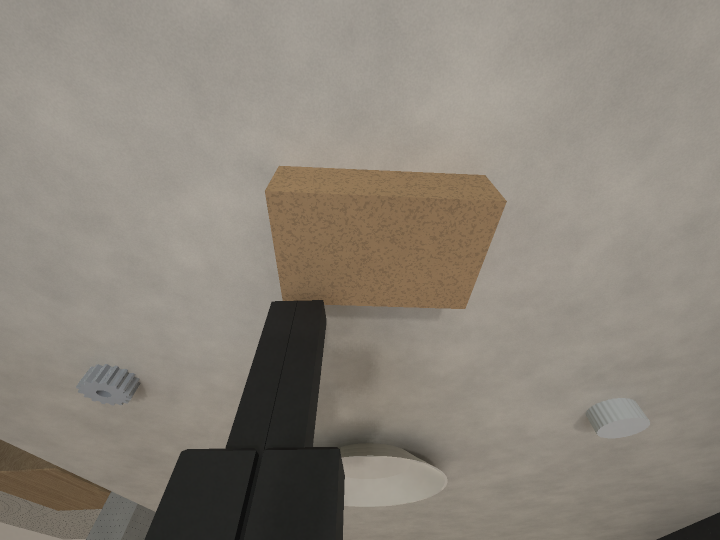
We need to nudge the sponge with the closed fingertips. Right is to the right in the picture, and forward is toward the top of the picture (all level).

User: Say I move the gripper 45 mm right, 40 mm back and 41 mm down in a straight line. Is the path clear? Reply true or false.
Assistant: false
